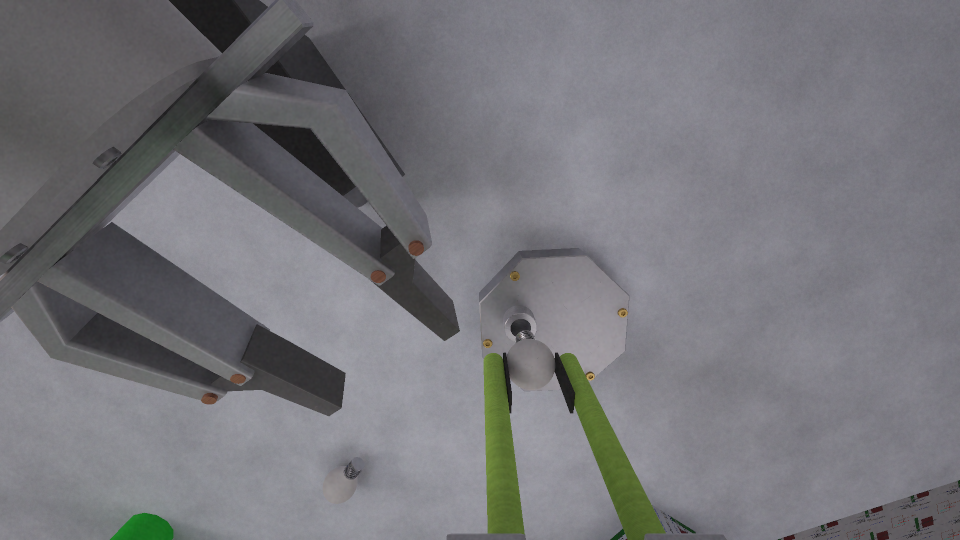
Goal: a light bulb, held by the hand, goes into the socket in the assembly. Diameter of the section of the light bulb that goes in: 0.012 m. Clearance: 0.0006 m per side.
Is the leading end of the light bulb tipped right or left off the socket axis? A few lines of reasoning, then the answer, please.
Leading end at (525, 338)
30 mm back along its center line: (530, 366)
If it were straight, that would be at (532, 364)
The difference has a component of 2.1 px left
At about 1.87 px/mm, that's 2.1 / 1.87 = 1.1 mm
Its back end leans asin(1.1 / 30) = 2° that way, so its leading end points right
=> right
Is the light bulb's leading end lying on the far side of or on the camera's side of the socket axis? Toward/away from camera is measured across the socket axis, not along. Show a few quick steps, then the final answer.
Leading end at (525, 338), socket at (520, 328)
Gap along the axis ≈ 9.0 mm
Pushed straight in, it lands at (523, 331)
Its miss has a component of 3.7 px away from the camera
Scale that way ≈ 1.41 px/mm
Offset = 3.7 / 1.41 = 2.6 mm
=> far side
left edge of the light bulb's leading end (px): (516, 340)
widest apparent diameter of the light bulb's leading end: 19 px
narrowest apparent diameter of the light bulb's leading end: 16 px
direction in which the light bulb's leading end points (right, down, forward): [0.03, -0.34, 0.94]
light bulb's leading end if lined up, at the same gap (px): (522, 334)
